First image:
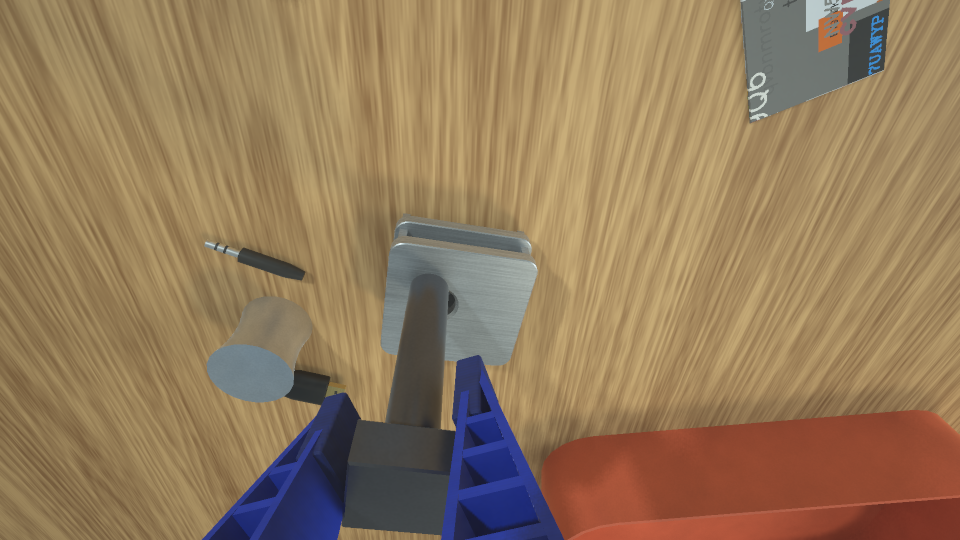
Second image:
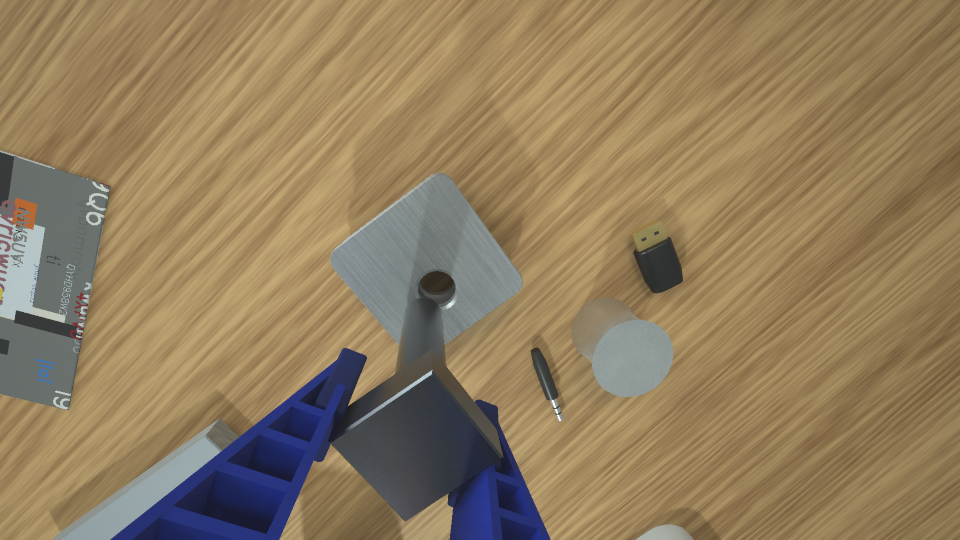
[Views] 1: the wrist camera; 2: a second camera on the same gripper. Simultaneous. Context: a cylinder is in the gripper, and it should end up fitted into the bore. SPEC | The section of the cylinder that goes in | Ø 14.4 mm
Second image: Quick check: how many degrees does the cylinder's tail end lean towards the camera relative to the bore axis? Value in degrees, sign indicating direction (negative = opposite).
-1
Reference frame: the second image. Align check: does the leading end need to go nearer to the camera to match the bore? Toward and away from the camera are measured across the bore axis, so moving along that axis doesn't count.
Yes
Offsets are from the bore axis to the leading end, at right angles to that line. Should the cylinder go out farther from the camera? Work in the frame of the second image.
No
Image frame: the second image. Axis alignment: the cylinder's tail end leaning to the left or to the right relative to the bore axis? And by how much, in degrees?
Right, 1°
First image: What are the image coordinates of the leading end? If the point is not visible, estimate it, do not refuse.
(429, 286)
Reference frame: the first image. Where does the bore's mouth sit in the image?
(436, 304)
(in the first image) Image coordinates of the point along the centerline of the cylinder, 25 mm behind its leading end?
(424, 332)
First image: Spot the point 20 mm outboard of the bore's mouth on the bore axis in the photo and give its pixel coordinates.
(434, 340)
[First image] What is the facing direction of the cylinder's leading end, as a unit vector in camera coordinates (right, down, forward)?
[-0.02, -0.56, 0.83]
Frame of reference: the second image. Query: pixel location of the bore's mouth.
(437, 290)
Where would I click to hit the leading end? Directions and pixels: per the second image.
(423, 314)
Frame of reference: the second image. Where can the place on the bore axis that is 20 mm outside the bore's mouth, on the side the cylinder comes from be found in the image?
(437, 307)
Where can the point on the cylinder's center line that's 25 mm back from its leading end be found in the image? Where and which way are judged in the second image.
(422, 340)
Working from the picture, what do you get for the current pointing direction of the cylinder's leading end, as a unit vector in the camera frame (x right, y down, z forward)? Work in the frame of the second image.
[-0.11, -0.25, 0.96]
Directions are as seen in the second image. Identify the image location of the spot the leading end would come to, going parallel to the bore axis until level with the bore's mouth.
(423, 312)
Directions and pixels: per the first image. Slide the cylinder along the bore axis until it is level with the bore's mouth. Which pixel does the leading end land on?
(429, 283)
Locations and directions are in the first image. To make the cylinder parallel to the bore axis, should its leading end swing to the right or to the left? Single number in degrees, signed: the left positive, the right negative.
1
